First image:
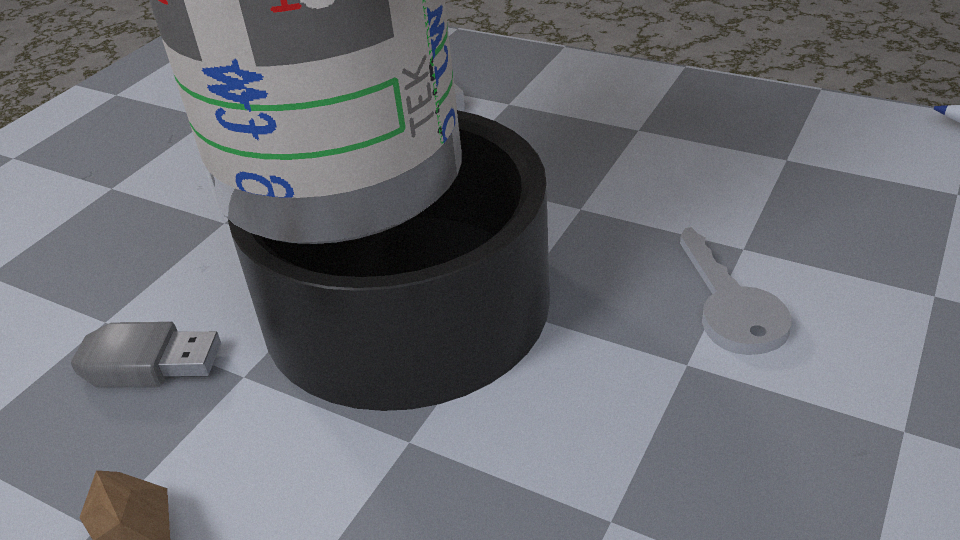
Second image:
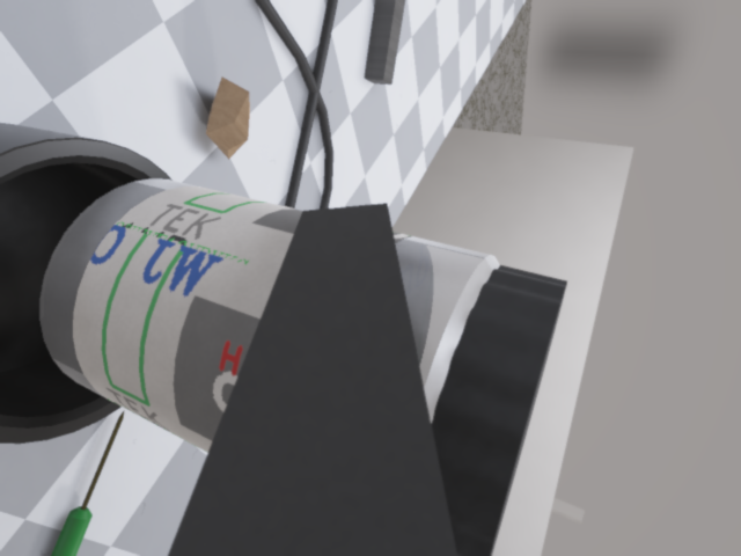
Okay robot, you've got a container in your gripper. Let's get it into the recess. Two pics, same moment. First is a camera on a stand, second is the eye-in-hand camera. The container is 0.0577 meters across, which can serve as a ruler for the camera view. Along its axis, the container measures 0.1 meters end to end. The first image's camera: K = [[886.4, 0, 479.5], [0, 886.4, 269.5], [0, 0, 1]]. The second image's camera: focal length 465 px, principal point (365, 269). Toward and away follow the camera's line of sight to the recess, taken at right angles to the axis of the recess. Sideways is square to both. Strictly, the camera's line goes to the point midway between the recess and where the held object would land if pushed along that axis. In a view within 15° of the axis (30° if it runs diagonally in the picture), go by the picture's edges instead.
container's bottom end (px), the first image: (340, 173)
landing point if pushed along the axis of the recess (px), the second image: (128, 277)
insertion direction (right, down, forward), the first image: [0.07, 0.77, 0.64]
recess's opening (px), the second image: (88, 294)
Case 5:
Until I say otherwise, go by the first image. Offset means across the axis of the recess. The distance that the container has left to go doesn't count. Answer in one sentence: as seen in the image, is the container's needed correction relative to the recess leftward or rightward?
Its needed correction is rightward.
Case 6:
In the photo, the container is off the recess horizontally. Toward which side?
The left side
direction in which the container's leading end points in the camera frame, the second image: [-0.88, -0.24, 0.40]
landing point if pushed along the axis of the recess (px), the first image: (346, 202)
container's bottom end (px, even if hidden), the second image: (148, 284)
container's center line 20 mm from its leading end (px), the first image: (323, 97)
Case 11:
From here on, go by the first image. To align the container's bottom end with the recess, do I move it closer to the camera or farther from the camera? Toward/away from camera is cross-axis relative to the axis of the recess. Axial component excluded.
farther
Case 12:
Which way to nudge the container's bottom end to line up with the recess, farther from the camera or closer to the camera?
farther
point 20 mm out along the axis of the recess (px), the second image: (142, 315)
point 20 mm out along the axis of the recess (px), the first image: (375, 113)
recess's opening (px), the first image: (387, 185)
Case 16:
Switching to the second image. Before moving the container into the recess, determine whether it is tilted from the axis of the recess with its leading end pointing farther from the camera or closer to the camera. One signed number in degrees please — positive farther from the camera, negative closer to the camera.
-1
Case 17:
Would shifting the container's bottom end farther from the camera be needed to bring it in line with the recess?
no
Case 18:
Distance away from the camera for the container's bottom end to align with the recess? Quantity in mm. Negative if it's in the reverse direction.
-9
